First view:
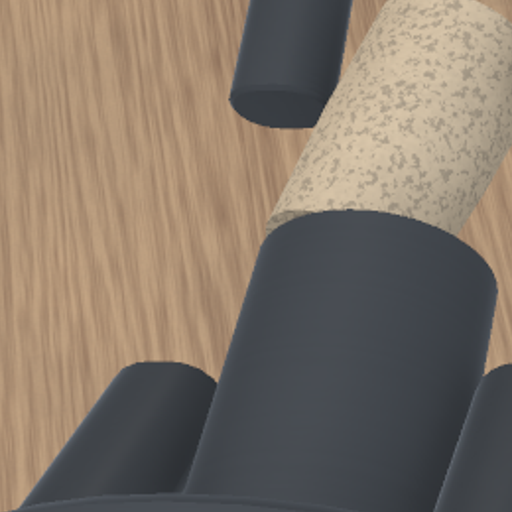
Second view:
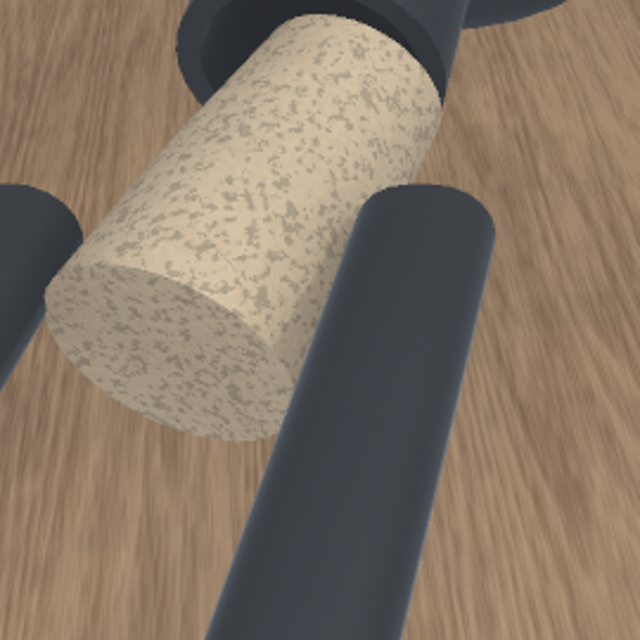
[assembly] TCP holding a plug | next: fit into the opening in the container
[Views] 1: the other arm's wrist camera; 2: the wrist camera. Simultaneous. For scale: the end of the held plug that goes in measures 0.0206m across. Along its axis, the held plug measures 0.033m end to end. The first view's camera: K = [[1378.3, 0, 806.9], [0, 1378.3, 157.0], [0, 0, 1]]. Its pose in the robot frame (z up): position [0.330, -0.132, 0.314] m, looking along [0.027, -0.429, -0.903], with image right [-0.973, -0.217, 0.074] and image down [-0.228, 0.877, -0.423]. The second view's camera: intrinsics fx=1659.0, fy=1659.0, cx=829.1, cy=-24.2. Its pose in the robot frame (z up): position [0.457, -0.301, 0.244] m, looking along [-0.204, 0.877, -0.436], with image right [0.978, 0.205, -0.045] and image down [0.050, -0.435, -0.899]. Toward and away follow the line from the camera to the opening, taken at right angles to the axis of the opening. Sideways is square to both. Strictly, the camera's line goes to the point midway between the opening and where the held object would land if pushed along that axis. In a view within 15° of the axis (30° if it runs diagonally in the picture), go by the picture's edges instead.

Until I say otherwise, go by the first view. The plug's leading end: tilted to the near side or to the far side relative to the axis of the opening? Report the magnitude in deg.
Far side, 5.4 degrees
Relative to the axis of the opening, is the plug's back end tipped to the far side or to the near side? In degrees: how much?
Near side, 5.4 degrees
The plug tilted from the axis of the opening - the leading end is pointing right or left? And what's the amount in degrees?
Left, 13.1 degrees
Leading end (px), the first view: x=343, y=261
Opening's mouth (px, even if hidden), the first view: x=379, y=279
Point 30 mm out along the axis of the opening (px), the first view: x=428, y=77
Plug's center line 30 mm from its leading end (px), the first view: x=453, y=68
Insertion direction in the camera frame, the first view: [0.00, 0.77, -0.63]
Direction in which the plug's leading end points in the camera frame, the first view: [-0.25, 0.75, -0.61]
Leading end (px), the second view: x=353, y=86
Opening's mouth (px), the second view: x=312, y=70
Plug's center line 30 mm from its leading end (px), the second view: x=186, y=331
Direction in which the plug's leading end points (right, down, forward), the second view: [0.24, -0.62, 0.75]
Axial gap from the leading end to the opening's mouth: 0.23 cm
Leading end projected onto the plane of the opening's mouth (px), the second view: x=358, y=69
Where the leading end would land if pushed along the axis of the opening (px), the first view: x=338, y=278
